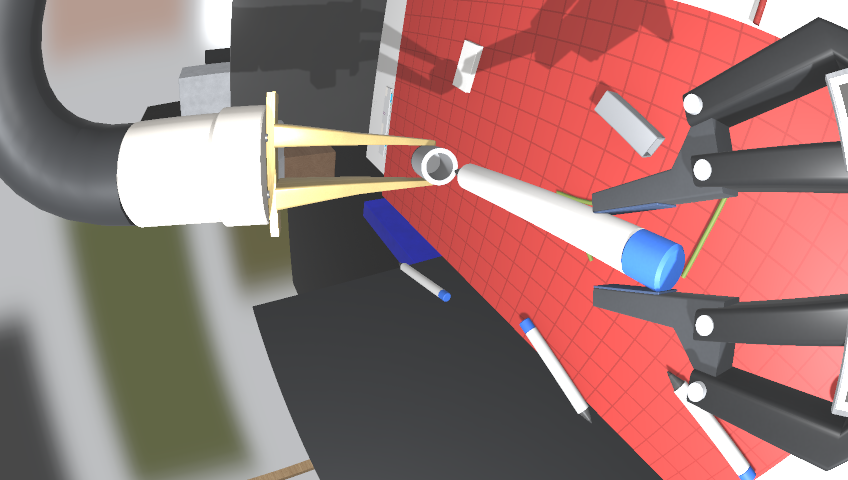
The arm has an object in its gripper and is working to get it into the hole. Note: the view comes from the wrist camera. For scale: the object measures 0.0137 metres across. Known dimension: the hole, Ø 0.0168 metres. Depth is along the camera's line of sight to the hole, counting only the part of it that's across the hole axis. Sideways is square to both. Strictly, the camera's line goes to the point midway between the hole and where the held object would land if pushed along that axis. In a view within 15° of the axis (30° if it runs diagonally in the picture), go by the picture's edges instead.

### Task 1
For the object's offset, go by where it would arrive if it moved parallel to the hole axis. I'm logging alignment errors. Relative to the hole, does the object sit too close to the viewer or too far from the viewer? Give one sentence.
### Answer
It sits too far from the viewer.
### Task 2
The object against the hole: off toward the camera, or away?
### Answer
away
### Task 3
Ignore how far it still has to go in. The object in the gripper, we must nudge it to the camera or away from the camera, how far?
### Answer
To the camera, 3.5 mm.
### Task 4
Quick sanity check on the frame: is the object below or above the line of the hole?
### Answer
Above
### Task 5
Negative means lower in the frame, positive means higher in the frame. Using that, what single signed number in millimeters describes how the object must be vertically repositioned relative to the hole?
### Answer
-1.7 mm
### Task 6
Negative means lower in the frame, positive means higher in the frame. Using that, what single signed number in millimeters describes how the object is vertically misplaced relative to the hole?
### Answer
+1.7 mm
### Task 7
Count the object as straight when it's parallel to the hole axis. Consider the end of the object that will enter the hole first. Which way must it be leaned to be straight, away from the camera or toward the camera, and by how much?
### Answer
Away from the camera, 6°
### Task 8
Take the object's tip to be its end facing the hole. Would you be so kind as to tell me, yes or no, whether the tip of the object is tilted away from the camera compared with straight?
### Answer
No
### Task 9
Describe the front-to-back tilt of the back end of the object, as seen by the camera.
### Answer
Leaning away from the camera
